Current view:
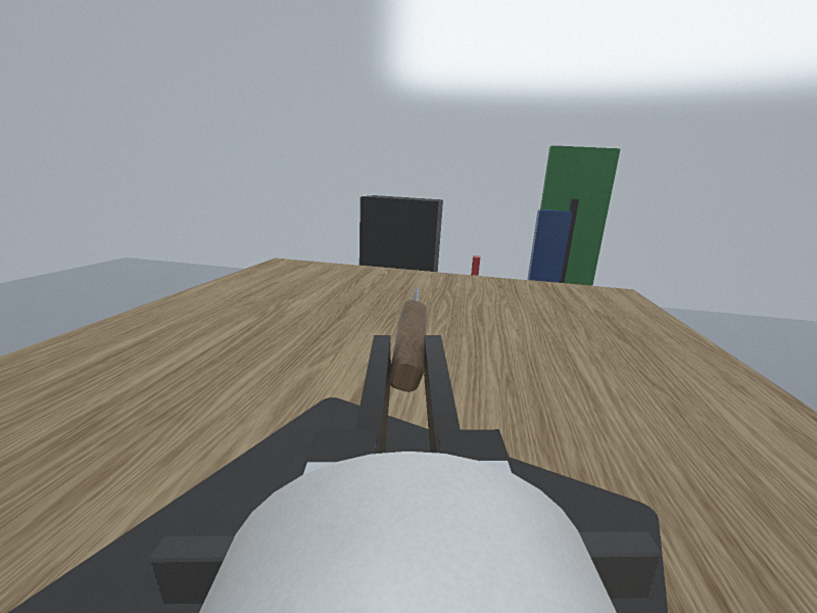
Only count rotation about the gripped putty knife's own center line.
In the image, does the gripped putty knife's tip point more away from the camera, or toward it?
Away
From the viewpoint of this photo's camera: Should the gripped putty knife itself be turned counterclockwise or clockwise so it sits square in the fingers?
Counterclockwise
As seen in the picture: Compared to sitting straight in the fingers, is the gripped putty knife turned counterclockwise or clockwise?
Clockwise
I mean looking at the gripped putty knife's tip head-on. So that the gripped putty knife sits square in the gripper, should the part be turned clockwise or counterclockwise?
Clockwise
